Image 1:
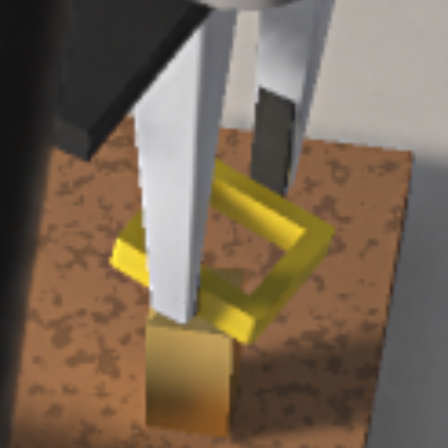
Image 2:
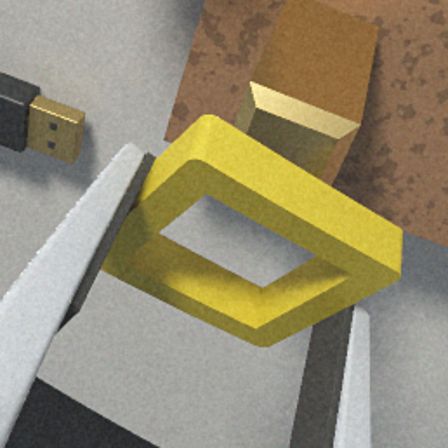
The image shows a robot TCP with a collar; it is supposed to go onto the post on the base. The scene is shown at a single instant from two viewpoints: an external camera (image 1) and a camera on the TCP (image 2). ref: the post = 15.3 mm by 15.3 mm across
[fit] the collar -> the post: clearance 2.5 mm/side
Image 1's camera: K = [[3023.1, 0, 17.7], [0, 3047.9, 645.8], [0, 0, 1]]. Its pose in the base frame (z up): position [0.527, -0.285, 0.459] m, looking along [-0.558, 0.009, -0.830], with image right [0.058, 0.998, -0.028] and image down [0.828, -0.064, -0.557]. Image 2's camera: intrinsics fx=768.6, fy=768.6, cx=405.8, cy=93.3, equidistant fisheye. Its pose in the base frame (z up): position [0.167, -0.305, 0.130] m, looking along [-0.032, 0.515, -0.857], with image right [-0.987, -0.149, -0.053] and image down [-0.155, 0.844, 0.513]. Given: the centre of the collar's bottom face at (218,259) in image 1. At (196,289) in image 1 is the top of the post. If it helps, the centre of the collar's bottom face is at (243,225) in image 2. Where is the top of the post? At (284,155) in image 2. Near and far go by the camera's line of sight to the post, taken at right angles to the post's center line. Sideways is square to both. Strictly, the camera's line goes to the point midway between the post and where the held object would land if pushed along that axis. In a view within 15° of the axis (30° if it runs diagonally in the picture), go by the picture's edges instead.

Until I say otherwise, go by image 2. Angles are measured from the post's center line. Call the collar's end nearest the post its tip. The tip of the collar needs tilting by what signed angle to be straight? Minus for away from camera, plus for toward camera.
-12°
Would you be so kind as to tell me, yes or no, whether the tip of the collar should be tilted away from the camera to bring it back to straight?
Yes
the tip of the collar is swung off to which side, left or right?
left
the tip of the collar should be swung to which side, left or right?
right
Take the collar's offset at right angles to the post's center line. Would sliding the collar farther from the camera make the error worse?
Yes
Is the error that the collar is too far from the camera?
Yes
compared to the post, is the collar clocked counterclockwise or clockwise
clockwise
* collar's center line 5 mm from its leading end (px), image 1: (225,239)
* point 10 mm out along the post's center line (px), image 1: (197,252)
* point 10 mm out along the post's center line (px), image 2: (269,203)
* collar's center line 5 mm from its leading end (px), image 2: (235,259)
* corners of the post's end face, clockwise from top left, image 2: (256,107), (339,139), (310,201), (232,171)
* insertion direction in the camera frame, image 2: [0.05, -0.51, 0.86]
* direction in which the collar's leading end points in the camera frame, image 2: [0.04, -0.69, 0.72]
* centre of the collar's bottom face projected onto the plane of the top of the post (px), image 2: (261,172)
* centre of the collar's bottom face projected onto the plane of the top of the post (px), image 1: (217,301)
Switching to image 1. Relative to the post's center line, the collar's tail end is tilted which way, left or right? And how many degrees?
12 degrees right
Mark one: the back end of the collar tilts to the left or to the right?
right
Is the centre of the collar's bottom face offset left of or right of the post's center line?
right
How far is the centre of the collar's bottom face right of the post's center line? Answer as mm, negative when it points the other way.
+4
